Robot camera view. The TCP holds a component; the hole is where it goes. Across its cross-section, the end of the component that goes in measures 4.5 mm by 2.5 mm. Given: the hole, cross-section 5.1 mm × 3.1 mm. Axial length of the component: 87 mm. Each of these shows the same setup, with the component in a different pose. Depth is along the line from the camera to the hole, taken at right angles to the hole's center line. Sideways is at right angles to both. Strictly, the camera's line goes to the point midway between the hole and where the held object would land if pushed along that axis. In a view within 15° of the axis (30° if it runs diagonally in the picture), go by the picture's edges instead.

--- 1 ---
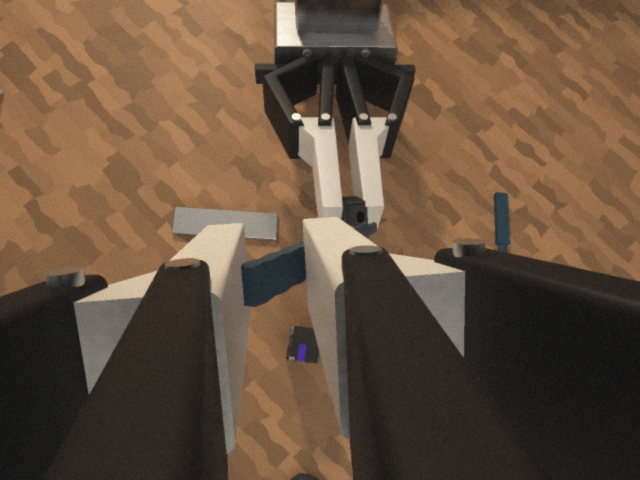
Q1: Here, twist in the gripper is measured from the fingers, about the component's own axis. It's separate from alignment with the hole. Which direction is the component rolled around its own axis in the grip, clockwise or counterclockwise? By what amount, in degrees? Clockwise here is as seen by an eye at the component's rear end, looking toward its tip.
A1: Clockwise, 1°
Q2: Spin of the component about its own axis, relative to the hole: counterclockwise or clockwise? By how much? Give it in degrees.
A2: 0°
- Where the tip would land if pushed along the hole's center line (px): (363, 219)
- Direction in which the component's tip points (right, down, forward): [0.42, -0.17, 0.89]

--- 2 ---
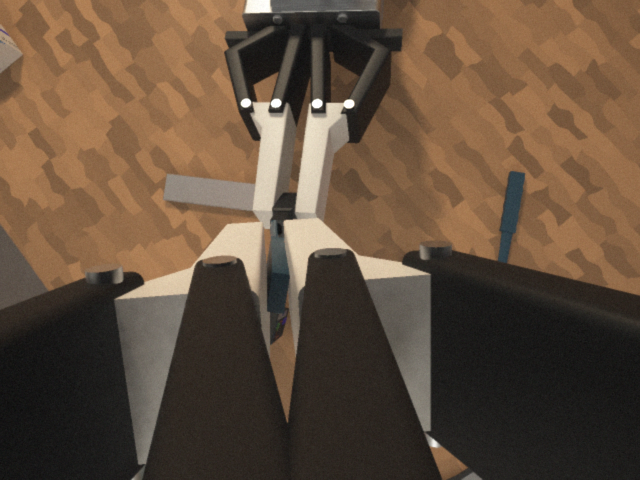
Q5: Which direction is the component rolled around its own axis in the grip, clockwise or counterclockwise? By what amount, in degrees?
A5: Clockwise, 13°
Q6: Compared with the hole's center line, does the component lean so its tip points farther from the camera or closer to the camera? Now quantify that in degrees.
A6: Farther, 17°
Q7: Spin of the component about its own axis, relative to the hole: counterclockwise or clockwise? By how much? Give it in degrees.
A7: Clockwise, 13°
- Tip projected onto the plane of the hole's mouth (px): (277, 219)
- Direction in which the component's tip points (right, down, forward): [-0.11, -0.19, 0.97]

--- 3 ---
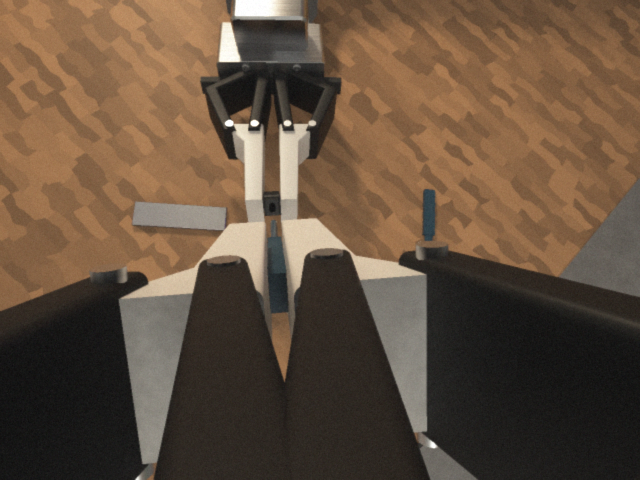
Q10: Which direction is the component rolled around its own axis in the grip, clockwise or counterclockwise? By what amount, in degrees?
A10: 0°
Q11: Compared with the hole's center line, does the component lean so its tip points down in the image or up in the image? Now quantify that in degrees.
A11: 0°
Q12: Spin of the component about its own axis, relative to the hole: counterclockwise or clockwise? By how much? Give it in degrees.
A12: 0°
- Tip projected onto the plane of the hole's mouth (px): (272, 207)
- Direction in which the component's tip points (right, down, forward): [-0.11, -0.19, 0.97]

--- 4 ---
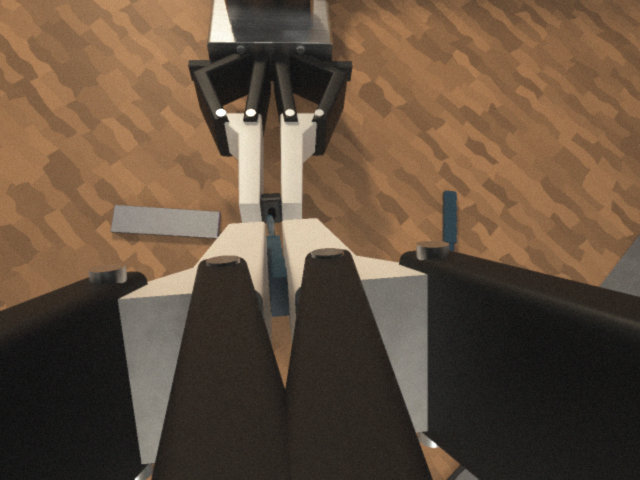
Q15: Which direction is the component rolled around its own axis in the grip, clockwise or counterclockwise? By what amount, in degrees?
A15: 0°
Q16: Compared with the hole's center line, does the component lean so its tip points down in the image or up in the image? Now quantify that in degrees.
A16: Up, 2°
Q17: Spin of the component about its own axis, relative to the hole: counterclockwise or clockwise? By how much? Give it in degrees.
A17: 0°
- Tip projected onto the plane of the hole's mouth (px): (270, 215)
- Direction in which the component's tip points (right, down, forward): [-0.13, -0.22, 0.97]
